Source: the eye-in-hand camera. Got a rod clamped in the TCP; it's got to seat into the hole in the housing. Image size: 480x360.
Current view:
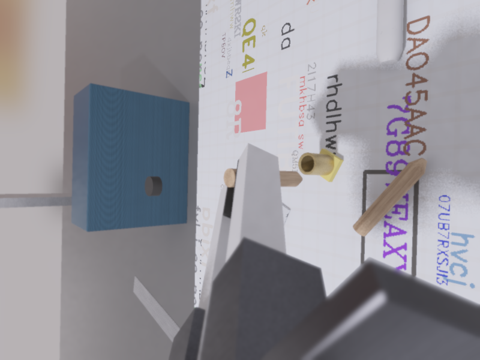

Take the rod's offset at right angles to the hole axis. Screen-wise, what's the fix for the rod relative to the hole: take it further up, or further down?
Take it further up on the screen.

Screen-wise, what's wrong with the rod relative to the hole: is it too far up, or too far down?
It's too far down on the screen.

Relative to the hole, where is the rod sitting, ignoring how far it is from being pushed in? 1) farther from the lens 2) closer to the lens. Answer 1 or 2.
2

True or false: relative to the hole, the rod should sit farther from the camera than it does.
True

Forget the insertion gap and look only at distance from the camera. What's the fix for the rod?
Move it away from the camera.
